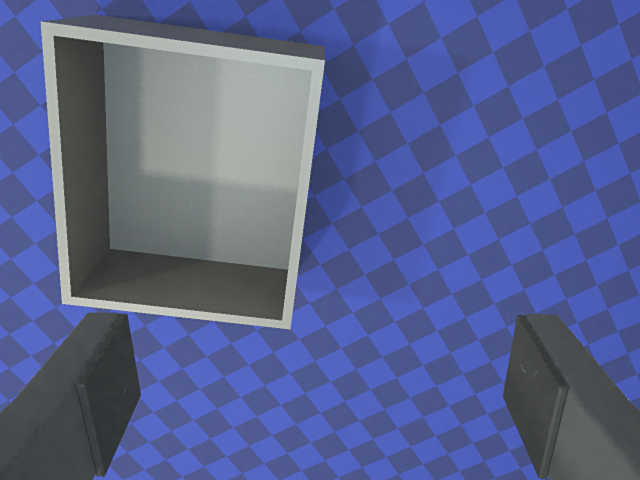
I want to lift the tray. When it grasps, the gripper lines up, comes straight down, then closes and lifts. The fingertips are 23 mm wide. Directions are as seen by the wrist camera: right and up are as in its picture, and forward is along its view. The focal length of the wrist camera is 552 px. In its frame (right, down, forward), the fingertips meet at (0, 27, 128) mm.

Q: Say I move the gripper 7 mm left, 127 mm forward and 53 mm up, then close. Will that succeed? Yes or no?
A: Yes

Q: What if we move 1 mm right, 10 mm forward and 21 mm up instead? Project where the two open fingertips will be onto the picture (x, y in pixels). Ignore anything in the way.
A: (153, 263) and (501, 264)

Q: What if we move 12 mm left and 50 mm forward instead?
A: (150, 322) and (418, 323)

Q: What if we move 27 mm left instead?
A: (17, 355) and (391, 356)

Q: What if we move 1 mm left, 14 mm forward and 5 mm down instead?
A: (148, 364) and (486, 366)
